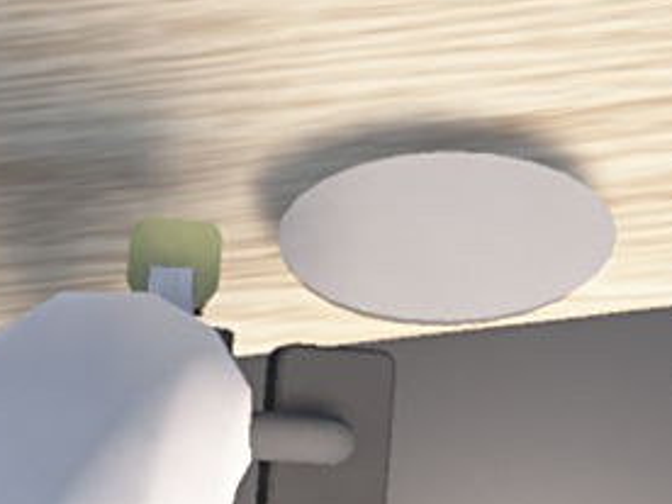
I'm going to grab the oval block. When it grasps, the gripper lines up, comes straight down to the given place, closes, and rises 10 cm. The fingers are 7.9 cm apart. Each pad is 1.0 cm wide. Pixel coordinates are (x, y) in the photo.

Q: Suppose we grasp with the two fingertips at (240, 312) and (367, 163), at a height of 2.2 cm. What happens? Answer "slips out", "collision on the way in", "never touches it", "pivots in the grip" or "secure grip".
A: collision on the way in
